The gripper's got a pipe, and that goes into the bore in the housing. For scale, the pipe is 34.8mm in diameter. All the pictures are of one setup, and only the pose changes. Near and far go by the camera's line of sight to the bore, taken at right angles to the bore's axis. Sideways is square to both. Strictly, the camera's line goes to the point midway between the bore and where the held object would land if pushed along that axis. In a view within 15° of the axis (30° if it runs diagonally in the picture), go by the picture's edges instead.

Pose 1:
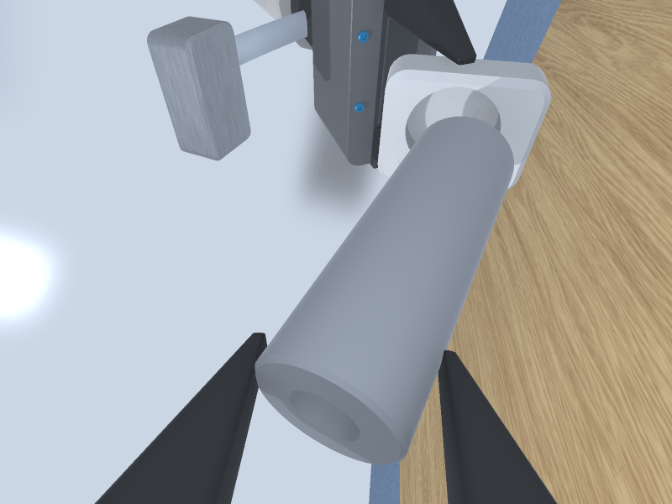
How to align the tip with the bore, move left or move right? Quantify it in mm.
left, 2.9 mm
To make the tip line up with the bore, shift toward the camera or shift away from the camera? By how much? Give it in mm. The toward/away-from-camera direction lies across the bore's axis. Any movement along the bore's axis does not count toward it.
toward, 1.6 mm
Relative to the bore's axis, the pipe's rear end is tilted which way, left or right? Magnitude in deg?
left, 17°
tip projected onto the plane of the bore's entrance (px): (459, 134)
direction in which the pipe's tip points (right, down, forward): [0.46, -0.63, 0.62]

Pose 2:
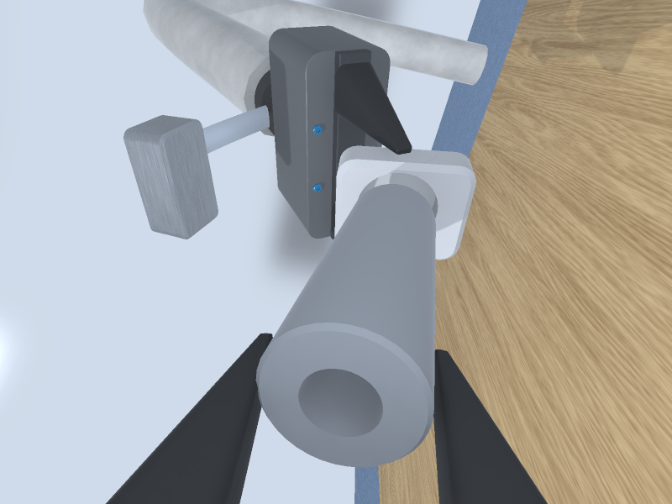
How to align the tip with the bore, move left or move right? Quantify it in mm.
right, 2.2 mm
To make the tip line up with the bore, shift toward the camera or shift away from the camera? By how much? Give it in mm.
away, 1.5 mm
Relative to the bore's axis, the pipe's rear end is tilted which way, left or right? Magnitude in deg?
left, 6°
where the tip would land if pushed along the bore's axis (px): (391, 206)
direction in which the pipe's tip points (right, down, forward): [0.22, -0.39, 0.89]

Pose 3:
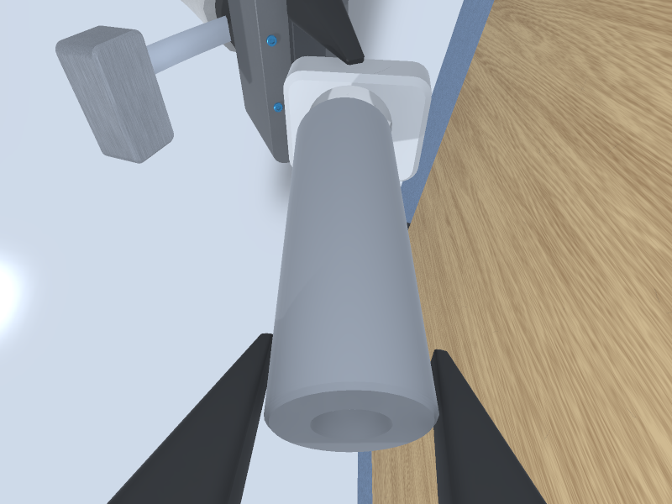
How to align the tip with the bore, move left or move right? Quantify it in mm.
right, 1.1 mm
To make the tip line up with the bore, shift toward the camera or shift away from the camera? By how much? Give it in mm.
away, 6.7 mm
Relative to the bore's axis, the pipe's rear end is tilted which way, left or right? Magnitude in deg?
right, 6°
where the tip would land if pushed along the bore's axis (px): (348, 111)
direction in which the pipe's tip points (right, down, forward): [0.00, -0.74, 0.68]

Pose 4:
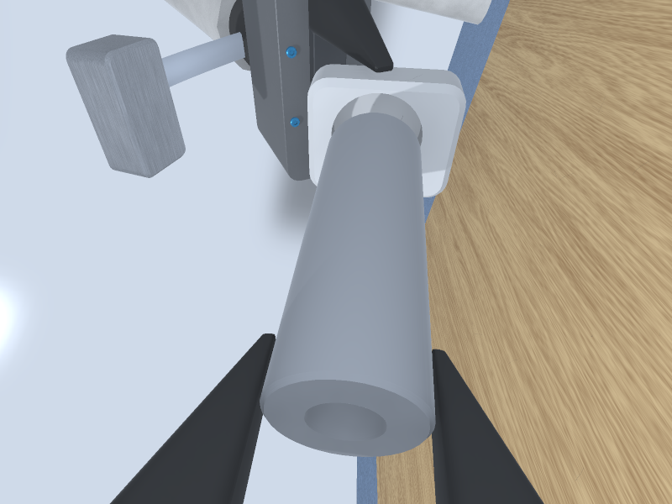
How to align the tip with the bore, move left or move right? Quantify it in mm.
right, 0.7 mm
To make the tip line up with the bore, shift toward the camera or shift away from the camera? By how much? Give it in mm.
toward, 2.2 mm
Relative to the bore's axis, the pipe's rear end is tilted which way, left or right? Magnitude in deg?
left, 1°
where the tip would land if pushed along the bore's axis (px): (374, 142)
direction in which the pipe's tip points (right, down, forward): [0.12, -0.68, 0.72]

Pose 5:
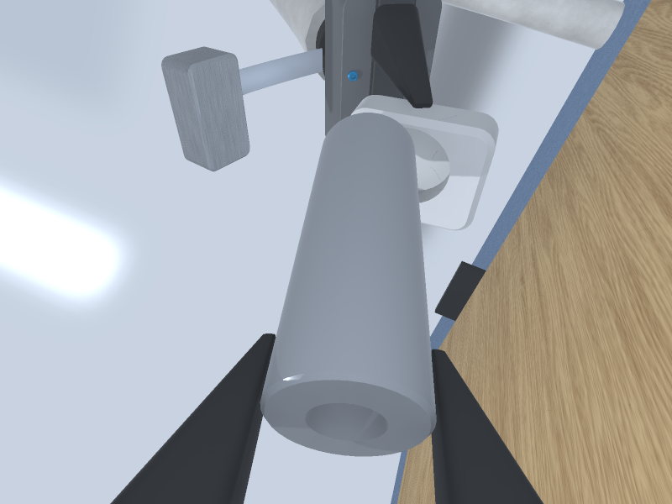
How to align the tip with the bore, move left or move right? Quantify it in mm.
right, 15.2 mm
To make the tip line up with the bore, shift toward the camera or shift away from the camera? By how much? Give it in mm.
away, 6.6 mm
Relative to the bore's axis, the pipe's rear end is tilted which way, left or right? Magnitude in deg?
right, 14°
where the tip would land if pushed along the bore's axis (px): (380, 137)
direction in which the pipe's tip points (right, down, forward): [0.10, -0.68, 0.72]

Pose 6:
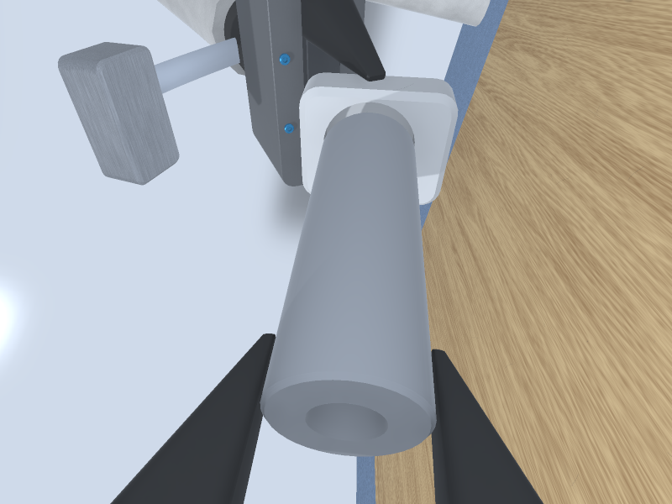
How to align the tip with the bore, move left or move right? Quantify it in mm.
0.0 mm
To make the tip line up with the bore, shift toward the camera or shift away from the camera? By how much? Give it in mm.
0.0 mm
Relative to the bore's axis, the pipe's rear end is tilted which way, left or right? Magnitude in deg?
0°
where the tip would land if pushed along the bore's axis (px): (368, 146)
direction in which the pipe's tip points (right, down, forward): [0.10, -0.68, 0.72]

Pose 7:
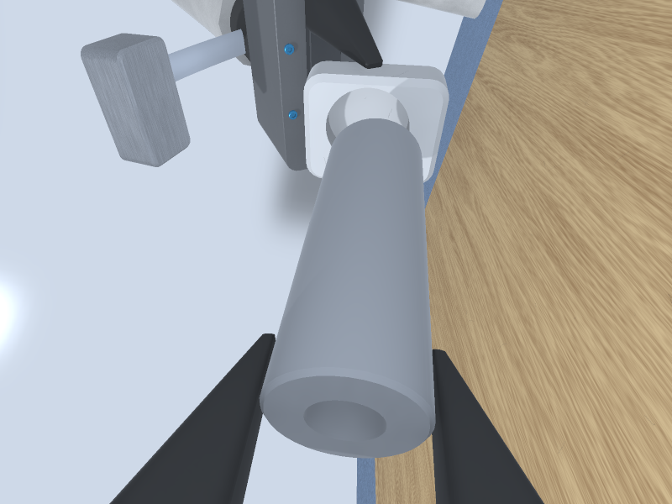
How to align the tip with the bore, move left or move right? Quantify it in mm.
left, 4.0 mm
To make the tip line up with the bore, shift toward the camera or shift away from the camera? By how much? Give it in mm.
0.0 mm
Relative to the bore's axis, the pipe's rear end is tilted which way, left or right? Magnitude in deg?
left, 2°
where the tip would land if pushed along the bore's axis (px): (376, 129)
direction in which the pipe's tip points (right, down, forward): [0.13, -0.66, 0.74]

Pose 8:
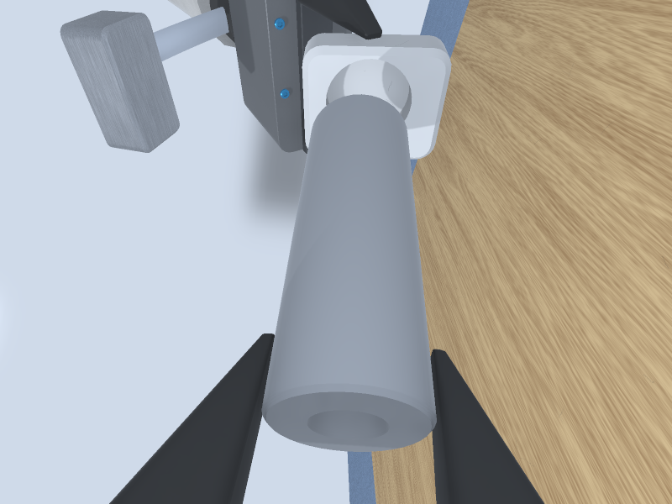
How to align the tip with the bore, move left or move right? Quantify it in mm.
right, 4.4 mm
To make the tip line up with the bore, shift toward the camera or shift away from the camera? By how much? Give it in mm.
away, 0.7 mm
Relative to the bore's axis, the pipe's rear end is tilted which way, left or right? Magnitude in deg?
left, 2°
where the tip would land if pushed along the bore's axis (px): (357, 102)
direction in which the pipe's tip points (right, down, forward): [0.06, -0.74, 0.67]
